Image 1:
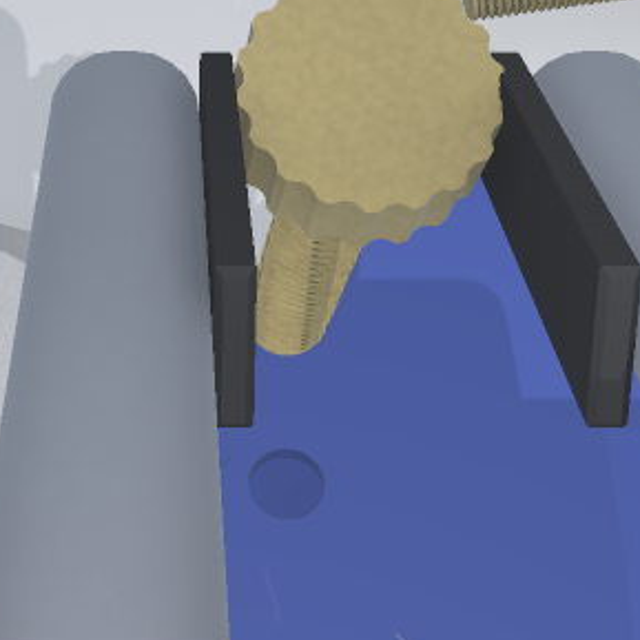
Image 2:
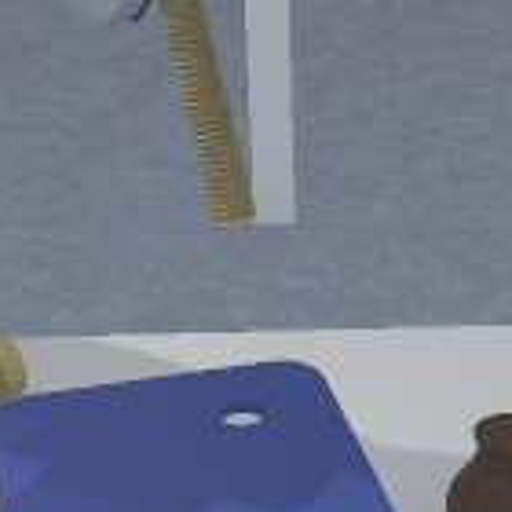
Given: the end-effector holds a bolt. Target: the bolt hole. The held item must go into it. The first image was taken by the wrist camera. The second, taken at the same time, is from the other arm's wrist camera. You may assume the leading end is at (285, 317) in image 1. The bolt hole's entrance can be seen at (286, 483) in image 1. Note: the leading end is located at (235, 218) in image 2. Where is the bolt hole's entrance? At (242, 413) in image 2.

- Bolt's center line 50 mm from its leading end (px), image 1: (366, 98)
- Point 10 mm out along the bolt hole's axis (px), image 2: (239, 368)
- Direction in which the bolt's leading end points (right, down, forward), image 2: [0.18, 0.87, 0.46]
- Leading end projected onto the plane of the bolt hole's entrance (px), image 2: (245, 407)
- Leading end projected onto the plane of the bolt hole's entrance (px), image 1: (265, 489)
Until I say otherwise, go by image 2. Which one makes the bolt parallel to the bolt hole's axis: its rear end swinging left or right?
Right
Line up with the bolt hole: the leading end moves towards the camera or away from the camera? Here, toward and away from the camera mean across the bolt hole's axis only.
Towards
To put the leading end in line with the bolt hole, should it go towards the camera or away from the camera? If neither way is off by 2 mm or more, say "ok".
Towards
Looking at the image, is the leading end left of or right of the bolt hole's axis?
Right
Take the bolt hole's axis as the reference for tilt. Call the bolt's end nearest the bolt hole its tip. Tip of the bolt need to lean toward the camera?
No
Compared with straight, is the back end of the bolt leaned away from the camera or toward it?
Away from the camera
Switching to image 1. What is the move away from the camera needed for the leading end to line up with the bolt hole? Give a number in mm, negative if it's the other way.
1
